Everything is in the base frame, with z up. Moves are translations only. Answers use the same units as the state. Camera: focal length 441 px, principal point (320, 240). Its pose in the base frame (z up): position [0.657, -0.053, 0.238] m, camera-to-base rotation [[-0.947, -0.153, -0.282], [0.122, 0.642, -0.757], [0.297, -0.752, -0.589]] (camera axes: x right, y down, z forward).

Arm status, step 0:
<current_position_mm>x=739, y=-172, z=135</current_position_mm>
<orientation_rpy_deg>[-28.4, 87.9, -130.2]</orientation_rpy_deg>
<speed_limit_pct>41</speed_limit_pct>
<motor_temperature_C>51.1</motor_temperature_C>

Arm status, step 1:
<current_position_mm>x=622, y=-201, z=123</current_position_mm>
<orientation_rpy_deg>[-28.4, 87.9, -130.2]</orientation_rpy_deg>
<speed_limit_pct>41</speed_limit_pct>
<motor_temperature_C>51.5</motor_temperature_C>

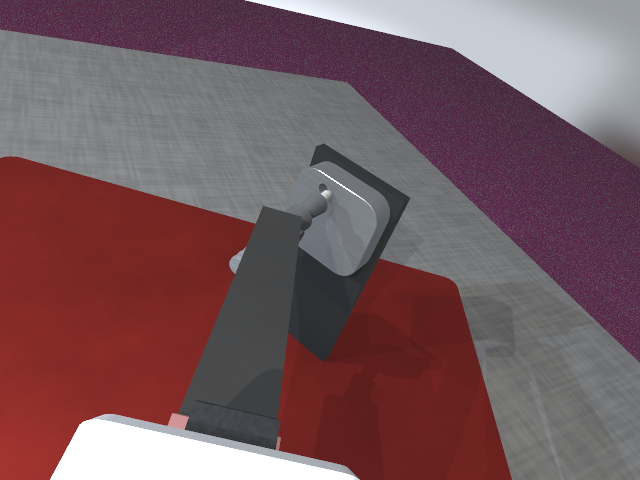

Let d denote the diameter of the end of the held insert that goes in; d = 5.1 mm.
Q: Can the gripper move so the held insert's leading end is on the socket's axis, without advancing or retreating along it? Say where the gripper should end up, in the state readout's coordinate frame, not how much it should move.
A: x=625, y=-204, z=123

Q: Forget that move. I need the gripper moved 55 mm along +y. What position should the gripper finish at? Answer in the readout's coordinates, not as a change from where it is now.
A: x=622, y=-146, z=123

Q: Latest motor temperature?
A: 51.5 C
